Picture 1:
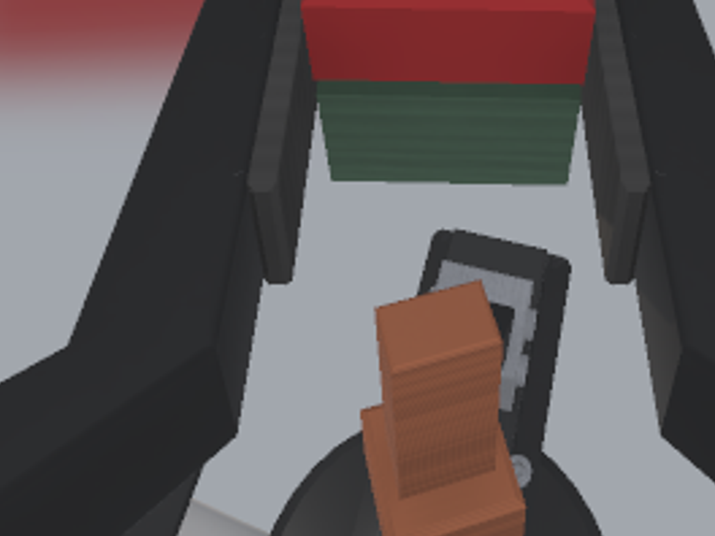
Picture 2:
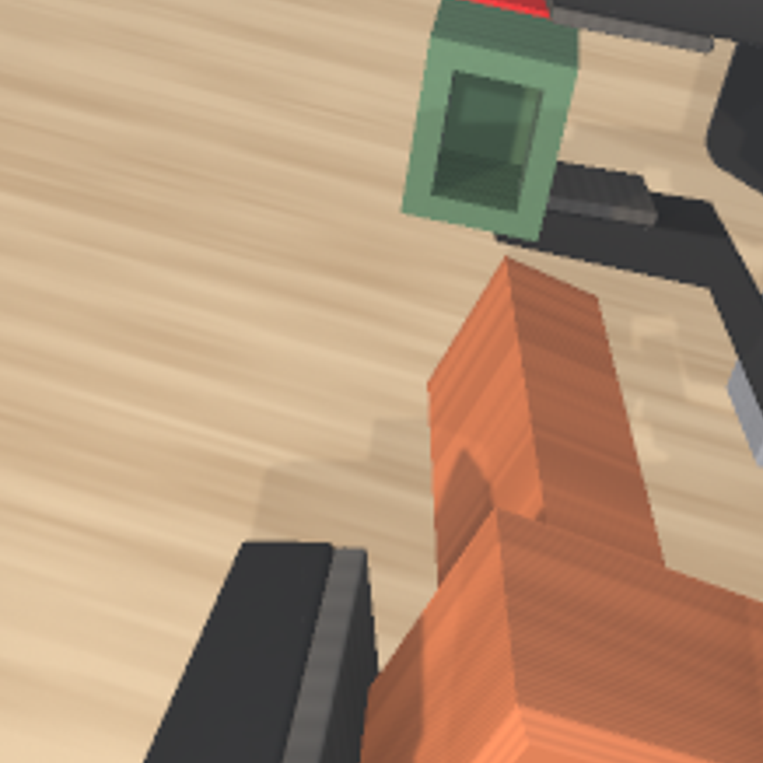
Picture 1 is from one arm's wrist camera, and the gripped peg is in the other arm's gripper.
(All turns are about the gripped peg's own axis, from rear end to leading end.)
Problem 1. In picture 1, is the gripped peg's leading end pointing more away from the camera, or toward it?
toward

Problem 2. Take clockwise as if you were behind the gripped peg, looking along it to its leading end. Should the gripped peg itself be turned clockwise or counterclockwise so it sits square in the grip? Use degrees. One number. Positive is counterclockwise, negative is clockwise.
30

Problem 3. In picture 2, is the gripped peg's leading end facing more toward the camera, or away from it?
away

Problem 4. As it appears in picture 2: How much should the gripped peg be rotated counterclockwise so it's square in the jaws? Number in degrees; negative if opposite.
30
